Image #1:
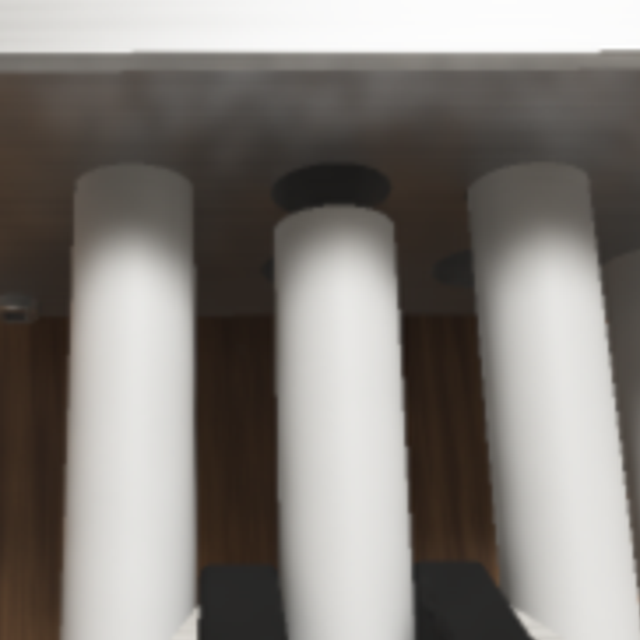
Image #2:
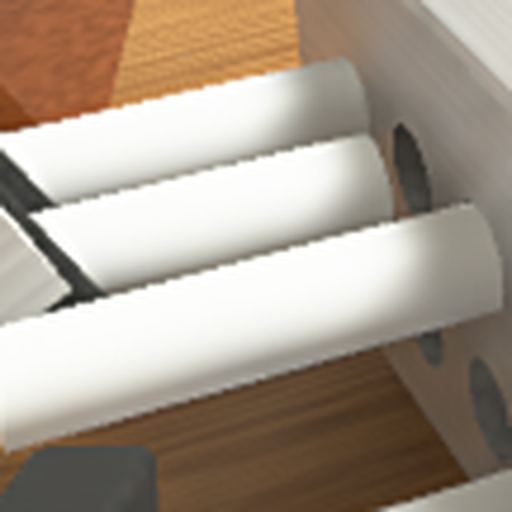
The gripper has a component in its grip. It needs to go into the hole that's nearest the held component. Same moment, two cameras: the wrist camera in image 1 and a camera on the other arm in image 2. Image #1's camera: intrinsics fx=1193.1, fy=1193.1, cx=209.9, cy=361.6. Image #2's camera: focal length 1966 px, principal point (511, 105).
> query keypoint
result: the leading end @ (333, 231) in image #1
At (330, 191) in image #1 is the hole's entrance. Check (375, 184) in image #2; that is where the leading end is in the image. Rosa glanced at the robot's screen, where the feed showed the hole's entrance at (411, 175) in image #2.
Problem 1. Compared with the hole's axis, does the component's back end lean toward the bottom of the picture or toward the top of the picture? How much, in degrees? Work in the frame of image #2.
0 deg
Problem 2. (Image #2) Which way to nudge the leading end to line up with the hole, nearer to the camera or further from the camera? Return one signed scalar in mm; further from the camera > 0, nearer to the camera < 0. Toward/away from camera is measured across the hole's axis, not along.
0
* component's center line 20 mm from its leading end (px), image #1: (340, 442)
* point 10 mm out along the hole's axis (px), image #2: (322, 198)
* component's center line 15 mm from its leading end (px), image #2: (237, 219)
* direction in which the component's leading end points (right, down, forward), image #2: [0.92, -0.22, 0.33]
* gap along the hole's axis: 4 mm
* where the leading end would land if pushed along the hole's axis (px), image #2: (412, 175)
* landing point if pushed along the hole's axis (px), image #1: (332, 191)
